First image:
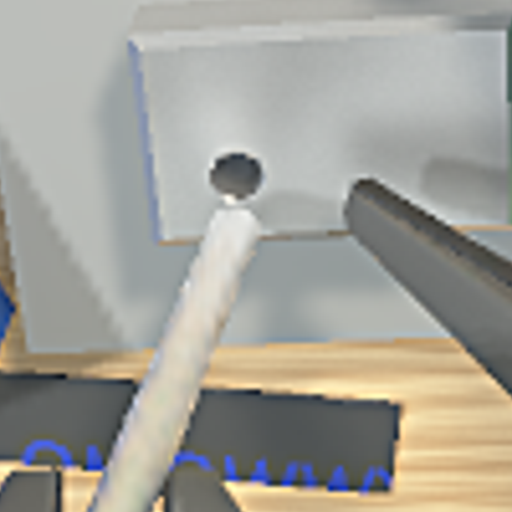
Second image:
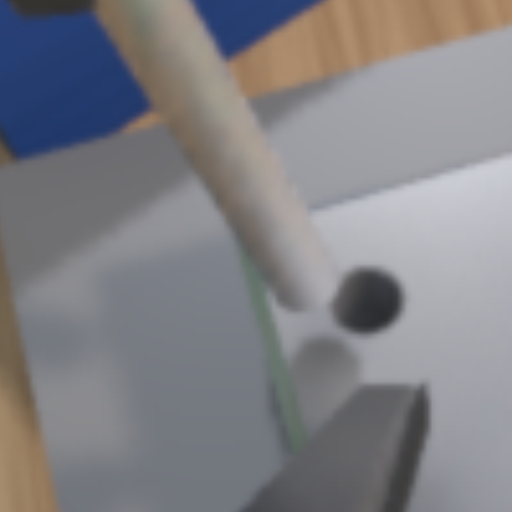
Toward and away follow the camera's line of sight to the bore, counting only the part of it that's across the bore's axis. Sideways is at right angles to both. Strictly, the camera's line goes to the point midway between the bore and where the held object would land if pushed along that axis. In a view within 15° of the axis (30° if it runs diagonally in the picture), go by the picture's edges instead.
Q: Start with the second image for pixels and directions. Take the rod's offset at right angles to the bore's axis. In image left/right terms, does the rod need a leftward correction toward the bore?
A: No
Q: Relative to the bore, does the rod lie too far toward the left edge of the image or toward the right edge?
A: It lies too far toward the left edge.
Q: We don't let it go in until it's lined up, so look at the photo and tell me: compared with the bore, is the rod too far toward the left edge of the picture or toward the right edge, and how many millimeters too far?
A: Toward the left edge, 5 mm
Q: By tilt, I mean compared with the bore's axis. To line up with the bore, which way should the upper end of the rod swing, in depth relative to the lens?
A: Toward the lens
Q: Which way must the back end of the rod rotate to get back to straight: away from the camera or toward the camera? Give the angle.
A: Toward the camera, 10°
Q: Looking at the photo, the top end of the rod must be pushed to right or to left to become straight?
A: right
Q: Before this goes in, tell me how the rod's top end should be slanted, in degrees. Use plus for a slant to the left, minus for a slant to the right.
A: -7°
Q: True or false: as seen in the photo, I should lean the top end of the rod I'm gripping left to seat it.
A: False
